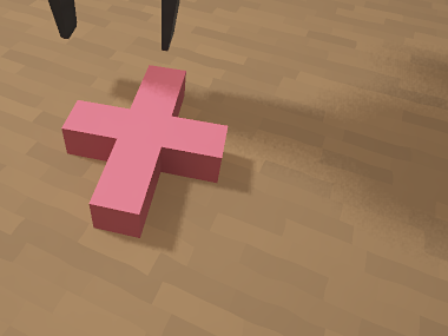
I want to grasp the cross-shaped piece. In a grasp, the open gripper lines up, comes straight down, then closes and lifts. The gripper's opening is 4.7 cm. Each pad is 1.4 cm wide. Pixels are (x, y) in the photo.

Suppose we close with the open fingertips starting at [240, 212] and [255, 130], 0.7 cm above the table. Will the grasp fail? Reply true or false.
true
